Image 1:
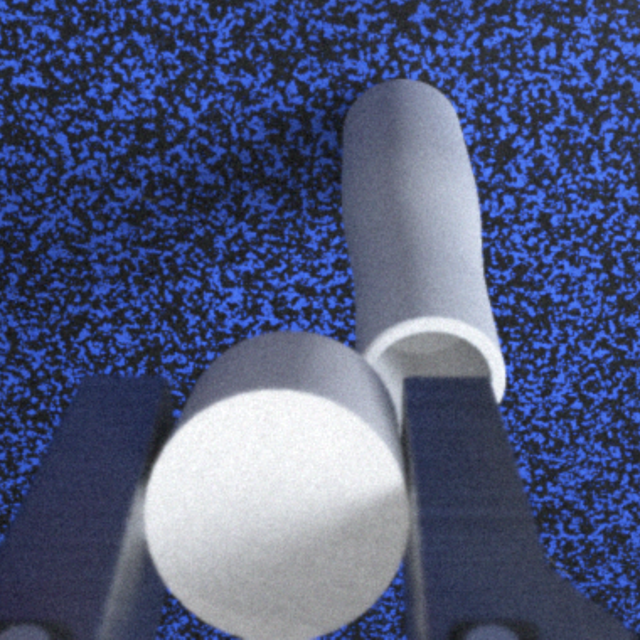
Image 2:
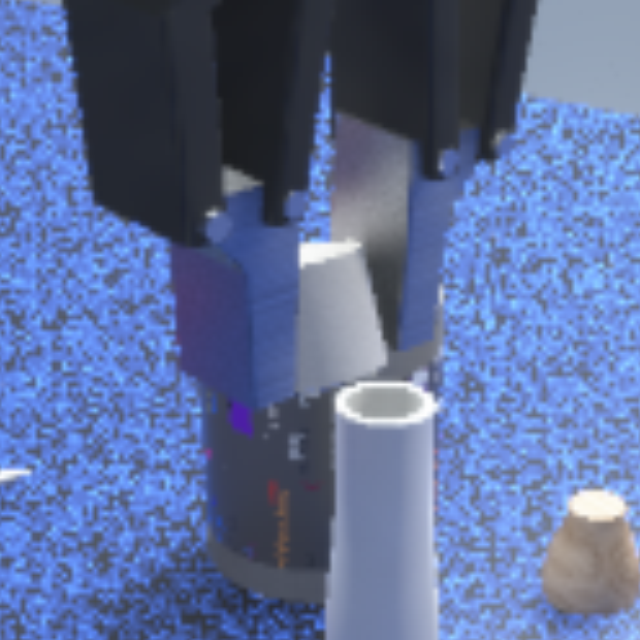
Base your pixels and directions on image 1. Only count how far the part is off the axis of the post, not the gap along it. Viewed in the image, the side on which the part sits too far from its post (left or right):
Left

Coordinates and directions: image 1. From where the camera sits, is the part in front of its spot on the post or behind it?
in front

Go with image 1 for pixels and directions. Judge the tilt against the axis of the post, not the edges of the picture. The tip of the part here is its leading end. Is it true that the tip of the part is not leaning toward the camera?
Yes
